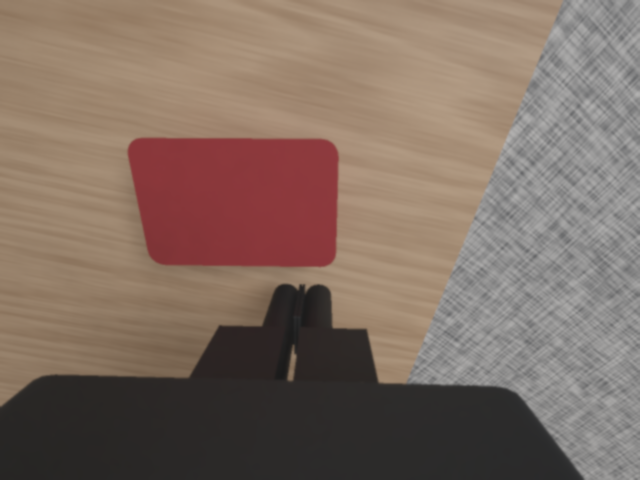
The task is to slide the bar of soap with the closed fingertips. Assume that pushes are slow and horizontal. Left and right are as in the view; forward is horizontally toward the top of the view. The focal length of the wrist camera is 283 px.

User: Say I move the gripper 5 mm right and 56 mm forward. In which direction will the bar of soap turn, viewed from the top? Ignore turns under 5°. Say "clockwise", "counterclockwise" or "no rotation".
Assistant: counterclockwise

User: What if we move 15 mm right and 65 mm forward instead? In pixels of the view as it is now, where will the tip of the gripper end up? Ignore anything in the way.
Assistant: [334, 167]

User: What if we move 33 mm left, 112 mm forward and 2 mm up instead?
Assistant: [206, 36]

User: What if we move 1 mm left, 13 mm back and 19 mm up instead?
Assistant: [297, 346]

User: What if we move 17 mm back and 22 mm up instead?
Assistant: [299, 359]
